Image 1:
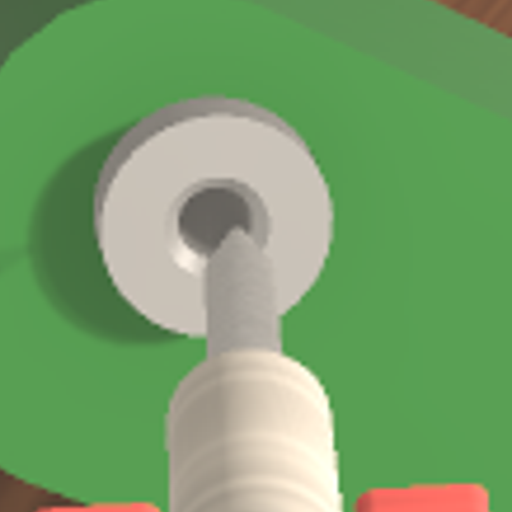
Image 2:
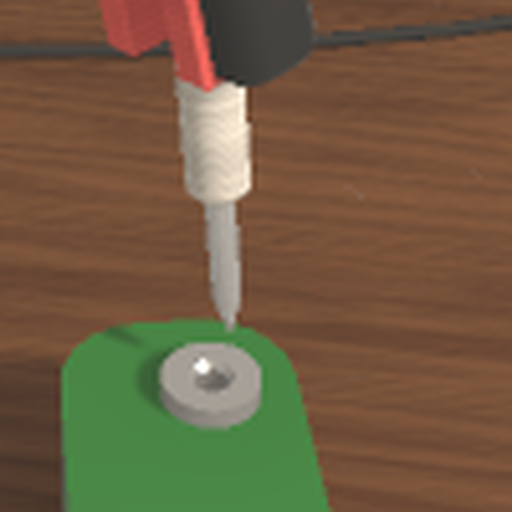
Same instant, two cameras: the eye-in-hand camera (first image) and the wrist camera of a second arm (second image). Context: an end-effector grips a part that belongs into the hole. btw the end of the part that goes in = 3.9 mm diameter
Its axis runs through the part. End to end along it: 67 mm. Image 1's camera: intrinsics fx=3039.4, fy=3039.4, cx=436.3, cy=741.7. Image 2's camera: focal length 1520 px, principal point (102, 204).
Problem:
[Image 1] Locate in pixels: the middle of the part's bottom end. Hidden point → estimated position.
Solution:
(236, 231)
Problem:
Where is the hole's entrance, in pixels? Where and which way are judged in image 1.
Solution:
(217, 228)
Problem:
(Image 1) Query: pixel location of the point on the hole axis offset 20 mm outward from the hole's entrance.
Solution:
(273, 365)
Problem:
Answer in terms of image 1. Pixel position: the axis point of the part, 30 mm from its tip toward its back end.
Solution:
(253, 492)
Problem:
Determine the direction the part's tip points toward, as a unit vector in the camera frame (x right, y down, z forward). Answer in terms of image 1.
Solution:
[-0.08, -0.56, 0.83]
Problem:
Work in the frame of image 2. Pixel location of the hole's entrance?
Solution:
(211, 375)
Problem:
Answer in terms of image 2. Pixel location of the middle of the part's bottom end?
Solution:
(229, 330)
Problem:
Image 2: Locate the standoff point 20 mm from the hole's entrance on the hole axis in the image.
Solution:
(218, 260)
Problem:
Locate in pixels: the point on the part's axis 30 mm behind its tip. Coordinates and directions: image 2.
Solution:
(214, 135)
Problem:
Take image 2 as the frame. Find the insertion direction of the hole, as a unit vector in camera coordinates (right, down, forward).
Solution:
[0.00, 0.80, 0.59]
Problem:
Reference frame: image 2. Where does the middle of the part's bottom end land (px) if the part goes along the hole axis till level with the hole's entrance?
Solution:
(227, 369)
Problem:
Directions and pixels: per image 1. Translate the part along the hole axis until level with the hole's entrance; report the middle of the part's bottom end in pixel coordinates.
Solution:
(217, 187)
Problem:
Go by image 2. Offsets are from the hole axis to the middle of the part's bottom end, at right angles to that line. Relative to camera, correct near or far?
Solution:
Near
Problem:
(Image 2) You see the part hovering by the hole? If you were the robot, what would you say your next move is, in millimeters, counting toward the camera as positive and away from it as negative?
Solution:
+1.5 mm
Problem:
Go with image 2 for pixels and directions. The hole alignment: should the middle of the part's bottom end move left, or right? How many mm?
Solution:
Left, 2.1 mm
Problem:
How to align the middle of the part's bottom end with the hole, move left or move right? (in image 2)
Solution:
Left
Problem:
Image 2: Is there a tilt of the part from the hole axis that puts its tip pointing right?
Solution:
Yes
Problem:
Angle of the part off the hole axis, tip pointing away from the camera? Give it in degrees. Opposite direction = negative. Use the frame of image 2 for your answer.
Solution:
-4
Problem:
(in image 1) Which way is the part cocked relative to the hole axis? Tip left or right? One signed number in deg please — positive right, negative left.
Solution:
8
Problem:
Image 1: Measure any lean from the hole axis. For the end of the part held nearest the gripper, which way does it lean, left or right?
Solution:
left
